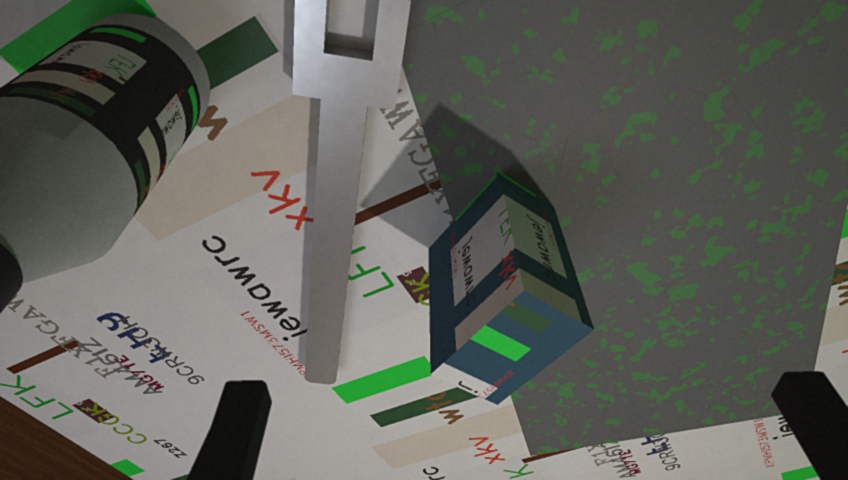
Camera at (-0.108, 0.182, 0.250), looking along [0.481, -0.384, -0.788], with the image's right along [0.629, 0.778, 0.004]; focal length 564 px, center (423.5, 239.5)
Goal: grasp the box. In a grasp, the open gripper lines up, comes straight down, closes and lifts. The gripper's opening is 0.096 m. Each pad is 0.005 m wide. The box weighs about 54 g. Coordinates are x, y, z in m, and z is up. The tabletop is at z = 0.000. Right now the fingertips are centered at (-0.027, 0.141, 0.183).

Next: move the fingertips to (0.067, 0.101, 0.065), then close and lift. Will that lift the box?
Yes
